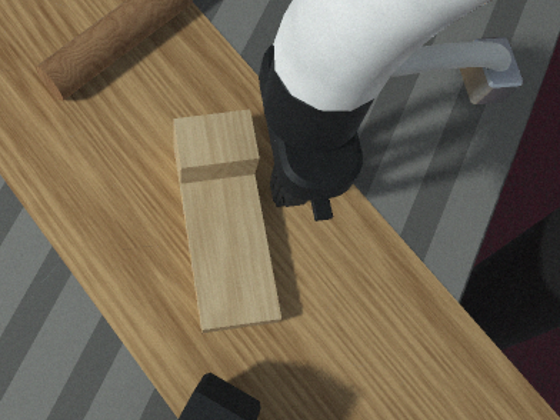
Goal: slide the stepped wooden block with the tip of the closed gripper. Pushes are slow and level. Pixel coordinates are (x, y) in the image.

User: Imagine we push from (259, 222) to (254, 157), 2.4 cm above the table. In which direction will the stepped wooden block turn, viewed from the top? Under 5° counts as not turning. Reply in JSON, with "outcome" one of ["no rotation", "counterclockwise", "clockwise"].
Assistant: {"outcome": "counterclockwise"}
